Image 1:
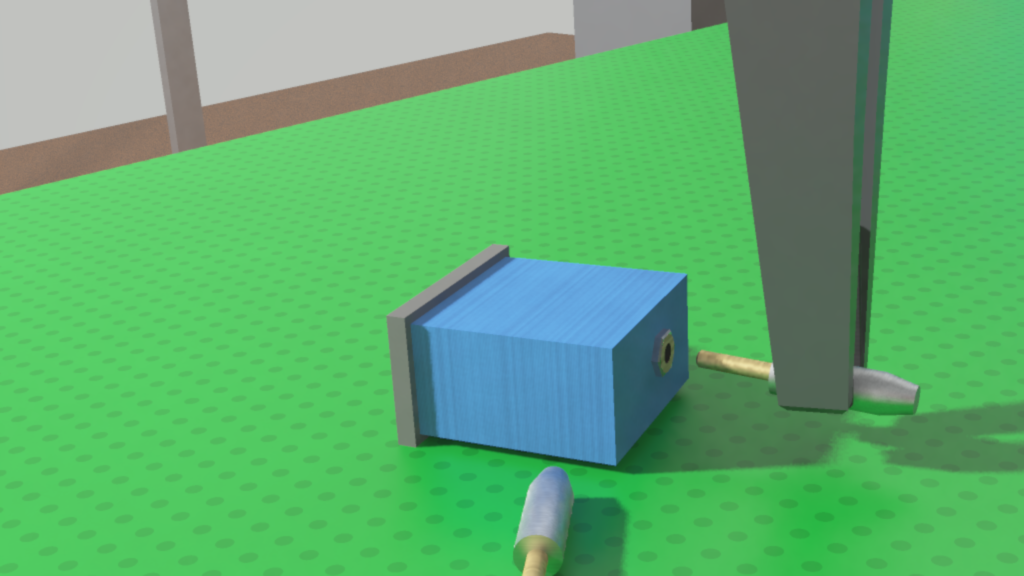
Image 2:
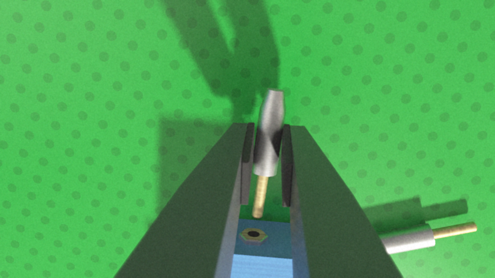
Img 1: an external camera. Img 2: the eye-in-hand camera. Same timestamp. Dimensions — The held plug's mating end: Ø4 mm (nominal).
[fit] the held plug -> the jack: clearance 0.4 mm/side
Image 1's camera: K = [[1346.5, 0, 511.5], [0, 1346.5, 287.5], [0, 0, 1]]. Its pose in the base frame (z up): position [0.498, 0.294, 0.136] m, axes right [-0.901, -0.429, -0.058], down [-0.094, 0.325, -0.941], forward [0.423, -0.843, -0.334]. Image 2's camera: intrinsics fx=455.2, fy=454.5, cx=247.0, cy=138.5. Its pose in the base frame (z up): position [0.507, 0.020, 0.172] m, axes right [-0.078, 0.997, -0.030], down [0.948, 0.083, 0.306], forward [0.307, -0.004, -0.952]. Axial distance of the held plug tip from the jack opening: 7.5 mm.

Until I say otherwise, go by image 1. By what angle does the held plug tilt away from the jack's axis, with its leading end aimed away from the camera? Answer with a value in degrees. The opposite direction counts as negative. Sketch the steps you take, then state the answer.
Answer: Leading end at (698, 358)
30 mm back along its center line: (829, 383)
If it were straight, that would be at (831, 374)
The difference has a component of 0.8 px closer to the camera
At about 0.94 px/mm, that's 0.8 / 0.94 = 0.9 mm
Its back end leans asin(0.9 / 30) = 2° that way, so its leading end points farther from the camera
=> 2
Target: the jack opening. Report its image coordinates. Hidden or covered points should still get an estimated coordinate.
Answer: (667, 353)
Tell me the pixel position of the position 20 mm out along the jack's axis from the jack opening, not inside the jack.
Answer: (753, 363)
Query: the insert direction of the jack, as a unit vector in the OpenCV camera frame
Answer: [-0.90, -0.09, 0.42]
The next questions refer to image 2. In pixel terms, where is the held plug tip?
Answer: (256, 216)
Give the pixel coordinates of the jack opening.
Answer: (253, 234)
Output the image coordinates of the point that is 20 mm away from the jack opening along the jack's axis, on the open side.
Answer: (258, 186)
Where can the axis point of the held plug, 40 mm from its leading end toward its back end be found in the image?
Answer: (272, 113)
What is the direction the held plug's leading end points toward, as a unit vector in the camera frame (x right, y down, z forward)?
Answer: [-0.13, 0.96, 0.26]
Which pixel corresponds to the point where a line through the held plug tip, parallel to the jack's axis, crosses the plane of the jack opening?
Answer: (255, 234)
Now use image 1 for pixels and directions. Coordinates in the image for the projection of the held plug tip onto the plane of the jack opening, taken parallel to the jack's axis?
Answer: (666, 354)
